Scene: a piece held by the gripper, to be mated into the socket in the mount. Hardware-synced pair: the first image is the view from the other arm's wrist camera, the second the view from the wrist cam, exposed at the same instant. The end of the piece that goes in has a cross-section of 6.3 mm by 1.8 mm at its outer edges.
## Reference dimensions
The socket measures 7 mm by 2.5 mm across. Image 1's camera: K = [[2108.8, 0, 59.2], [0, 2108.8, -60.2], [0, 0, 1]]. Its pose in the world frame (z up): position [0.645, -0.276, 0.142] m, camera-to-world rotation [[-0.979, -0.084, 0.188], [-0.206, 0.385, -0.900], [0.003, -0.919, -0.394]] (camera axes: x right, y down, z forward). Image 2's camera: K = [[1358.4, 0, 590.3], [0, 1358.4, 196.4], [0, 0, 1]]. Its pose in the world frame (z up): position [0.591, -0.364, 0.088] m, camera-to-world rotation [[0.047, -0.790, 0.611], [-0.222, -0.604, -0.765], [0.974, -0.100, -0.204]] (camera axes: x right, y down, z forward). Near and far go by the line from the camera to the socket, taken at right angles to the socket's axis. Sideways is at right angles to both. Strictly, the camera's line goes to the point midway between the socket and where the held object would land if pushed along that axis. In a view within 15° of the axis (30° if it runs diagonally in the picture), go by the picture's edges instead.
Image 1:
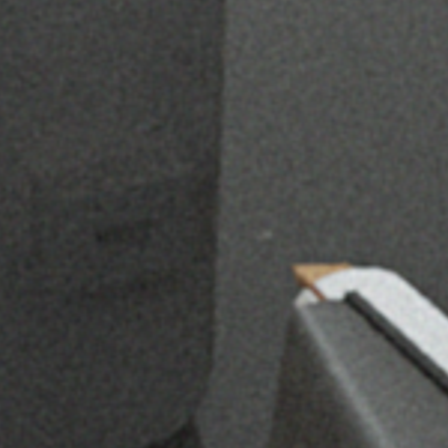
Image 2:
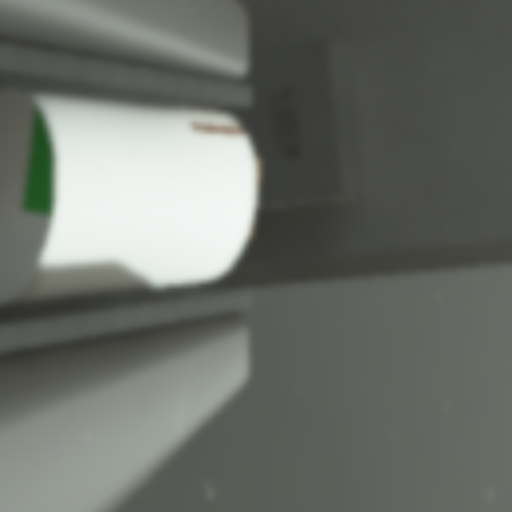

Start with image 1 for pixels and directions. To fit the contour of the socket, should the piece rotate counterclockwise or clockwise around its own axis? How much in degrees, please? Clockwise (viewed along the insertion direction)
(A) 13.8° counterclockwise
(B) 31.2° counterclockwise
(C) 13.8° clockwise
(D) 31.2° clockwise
A
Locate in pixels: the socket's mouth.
(125, 233)
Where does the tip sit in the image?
(317, 274)
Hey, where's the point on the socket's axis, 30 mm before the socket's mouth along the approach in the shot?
(282, 398)
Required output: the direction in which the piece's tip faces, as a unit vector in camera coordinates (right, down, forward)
[-0.43, -0.36, 0.83]
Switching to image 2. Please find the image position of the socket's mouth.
(284, 124)
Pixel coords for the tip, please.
(244, 196)
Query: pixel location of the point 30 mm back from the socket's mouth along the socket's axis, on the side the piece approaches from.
(111, 100)
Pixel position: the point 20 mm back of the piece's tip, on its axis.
(101, 196)
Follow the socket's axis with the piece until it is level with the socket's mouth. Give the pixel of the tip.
(353, 198)
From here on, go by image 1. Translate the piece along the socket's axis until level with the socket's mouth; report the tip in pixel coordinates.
(196, 161)
